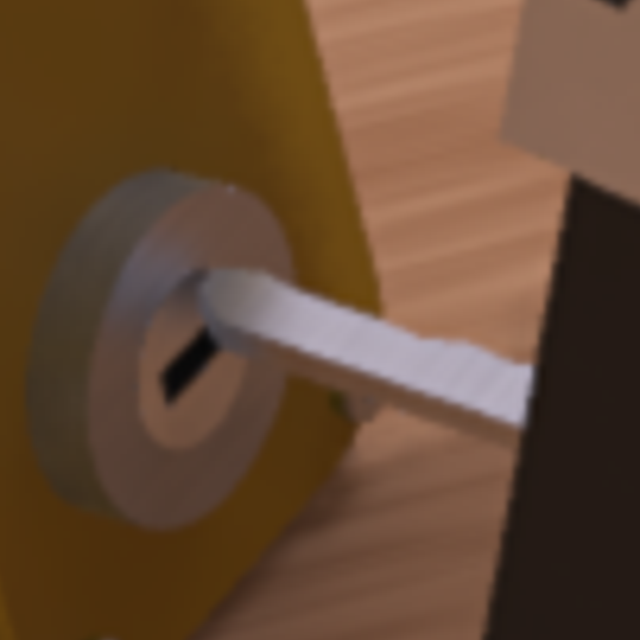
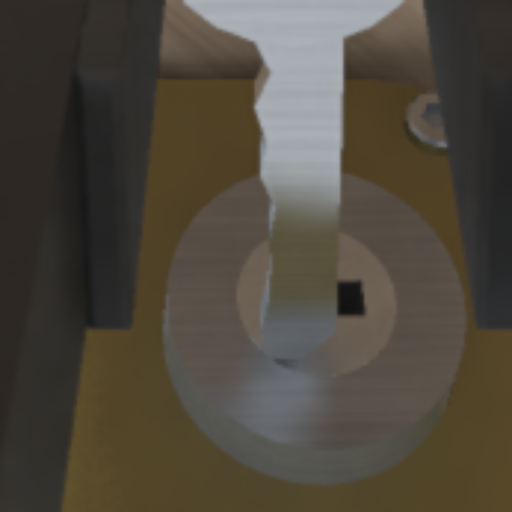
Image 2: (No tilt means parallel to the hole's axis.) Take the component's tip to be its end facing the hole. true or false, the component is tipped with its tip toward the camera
true
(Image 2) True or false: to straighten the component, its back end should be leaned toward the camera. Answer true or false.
true
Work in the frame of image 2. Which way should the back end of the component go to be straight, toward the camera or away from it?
Toward the camera, by 9°.
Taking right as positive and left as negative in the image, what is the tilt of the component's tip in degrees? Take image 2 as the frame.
7°
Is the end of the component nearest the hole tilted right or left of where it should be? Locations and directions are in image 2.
right
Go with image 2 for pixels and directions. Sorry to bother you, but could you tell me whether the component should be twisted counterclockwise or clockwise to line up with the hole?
Counterclockwise
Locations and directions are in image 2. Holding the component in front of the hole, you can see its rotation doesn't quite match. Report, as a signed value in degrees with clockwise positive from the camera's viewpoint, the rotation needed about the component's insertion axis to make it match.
-4 degrees
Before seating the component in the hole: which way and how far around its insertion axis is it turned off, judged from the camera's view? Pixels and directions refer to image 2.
clockwise 4°
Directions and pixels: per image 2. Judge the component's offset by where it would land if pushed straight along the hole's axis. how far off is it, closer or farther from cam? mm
closer, 4.7 mm
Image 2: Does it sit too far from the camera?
No.
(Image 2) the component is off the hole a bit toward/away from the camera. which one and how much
toward, 4.7 mm
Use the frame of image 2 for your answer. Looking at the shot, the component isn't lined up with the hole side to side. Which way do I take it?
Right
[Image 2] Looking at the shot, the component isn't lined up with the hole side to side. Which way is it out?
Left
